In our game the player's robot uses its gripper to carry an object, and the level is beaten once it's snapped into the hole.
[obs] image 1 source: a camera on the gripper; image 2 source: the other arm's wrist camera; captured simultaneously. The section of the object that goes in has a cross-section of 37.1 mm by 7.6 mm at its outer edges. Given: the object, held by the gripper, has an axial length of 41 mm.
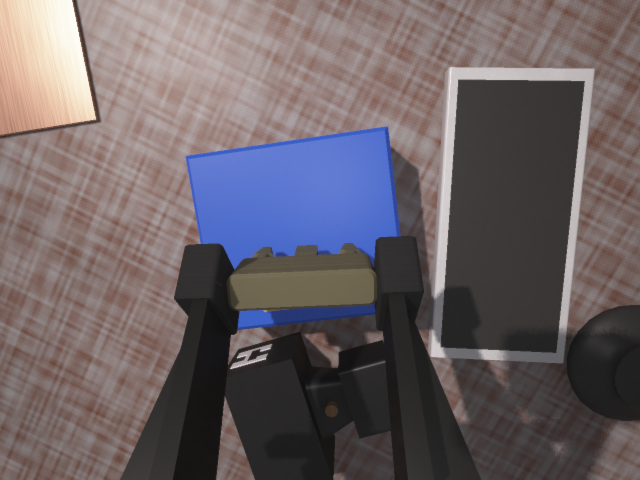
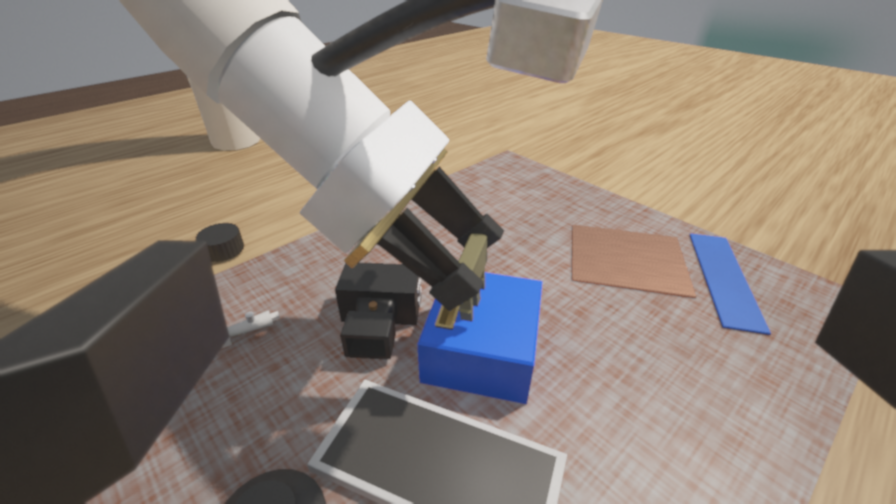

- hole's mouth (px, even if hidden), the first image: (313, 291)
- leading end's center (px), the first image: (307, 255)
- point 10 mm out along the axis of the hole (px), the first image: (311, 298)
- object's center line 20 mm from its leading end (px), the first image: (305, 270)
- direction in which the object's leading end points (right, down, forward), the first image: [0.01, -0.21, 0.98]
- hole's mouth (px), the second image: (451, 304)
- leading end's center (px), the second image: (473, 302)
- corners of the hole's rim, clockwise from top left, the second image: (451, 285), (462, 286), (450, 325), (437, 323)
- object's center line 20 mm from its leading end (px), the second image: (472, 279)
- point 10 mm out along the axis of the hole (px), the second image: (451, 293)
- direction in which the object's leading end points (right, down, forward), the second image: [0.09, 0.79, 0.61]
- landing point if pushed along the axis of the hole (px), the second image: (473, 308)
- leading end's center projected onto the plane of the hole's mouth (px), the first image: (309, 252)
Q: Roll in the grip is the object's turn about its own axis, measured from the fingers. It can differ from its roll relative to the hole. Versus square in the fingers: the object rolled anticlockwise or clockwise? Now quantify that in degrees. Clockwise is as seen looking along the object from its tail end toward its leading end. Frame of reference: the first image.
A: 0 degrees
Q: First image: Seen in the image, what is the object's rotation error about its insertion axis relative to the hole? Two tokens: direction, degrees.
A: clockwise 5
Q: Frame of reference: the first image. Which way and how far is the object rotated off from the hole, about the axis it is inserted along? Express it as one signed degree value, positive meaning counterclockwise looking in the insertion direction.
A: -5°
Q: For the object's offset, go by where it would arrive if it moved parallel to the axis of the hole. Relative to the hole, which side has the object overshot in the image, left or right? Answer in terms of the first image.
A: Left
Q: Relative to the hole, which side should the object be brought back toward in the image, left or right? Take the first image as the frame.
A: Right
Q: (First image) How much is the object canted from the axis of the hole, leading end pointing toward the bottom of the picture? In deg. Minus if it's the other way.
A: -4
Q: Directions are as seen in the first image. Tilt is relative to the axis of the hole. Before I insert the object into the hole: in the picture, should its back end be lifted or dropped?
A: Lifted
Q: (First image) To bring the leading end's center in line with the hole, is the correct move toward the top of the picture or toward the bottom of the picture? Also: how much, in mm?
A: 15.0 mm down
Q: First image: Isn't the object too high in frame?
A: Yes
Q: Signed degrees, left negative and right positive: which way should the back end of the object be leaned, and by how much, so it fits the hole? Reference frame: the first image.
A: -3°
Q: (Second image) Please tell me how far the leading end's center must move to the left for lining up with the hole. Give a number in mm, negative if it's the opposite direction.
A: 14.8
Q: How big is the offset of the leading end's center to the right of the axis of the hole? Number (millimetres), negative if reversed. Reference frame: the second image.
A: 14.8
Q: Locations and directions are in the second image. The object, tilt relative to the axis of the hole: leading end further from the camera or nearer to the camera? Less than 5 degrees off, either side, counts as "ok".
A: ok
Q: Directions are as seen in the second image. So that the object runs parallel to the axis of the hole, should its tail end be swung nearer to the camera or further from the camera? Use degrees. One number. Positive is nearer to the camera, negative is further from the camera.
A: -1
